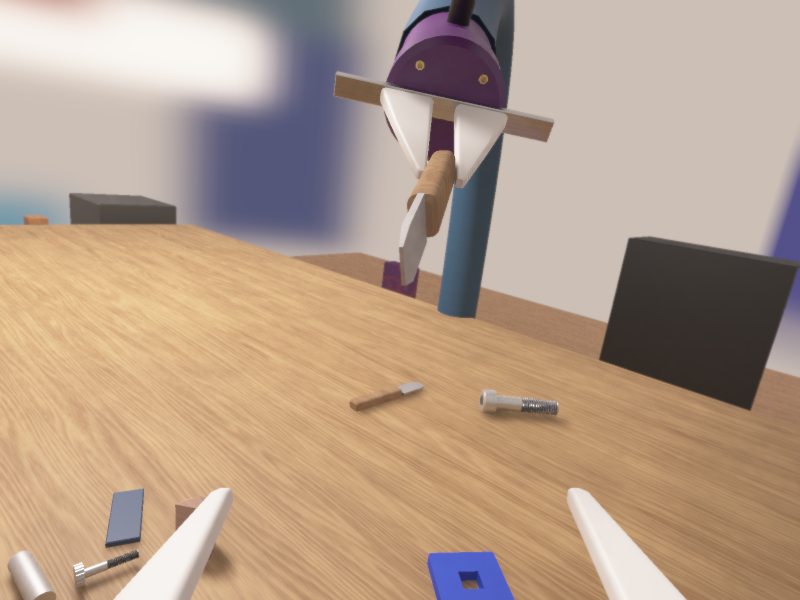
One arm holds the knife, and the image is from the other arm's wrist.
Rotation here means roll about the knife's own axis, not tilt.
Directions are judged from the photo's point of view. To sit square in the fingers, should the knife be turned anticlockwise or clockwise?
clockwise
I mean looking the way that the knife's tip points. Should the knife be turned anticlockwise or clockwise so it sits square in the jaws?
anticlockwise
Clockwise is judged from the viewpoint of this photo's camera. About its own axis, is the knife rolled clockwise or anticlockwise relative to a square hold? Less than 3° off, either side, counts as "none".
anticlockwise
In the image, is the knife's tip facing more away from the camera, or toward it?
toward
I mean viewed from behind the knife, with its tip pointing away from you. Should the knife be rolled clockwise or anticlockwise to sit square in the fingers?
anticlockwise
